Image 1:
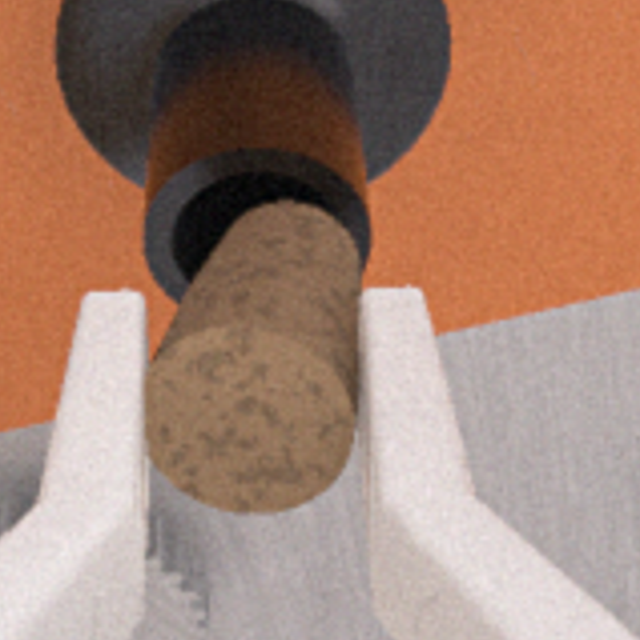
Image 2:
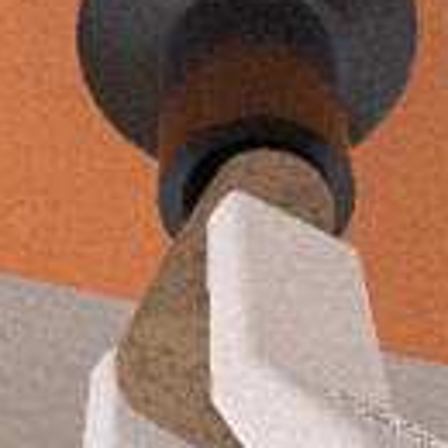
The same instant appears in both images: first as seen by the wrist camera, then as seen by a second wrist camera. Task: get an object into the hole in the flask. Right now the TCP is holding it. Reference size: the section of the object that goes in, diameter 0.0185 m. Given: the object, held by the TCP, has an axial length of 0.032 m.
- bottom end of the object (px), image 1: x=289, y=267
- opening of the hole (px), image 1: x=257, y=242
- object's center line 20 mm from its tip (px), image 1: x=263, y=357
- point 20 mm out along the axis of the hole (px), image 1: x=260, y=364
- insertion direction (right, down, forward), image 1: [-0.03, -0.63, 0.78]
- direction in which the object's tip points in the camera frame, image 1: [0.13, -0.44, 0.89]
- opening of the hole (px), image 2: x=256, y=199
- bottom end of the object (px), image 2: x=273, y=201
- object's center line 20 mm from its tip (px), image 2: x=233, y=309
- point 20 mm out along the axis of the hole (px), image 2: x=262, y=304
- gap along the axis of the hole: 4.4 mm
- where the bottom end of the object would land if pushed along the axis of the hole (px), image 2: x=272, y=180
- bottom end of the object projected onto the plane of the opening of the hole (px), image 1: x=288, y=242

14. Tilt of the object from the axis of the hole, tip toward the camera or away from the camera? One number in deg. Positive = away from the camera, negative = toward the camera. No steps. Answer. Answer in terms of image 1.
13

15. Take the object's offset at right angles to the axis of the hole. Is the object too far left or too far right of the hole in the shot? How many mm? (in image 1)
Right, 3.4 mm

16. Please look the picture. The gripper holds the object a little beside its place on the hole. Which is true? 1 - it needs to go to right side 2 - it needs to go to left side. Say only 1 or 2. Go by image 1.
2

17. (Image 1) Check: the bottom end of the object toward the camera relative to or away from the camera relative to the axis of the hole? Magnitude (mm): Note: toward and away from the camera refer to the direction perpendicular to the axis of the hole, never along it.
0.2 mm away
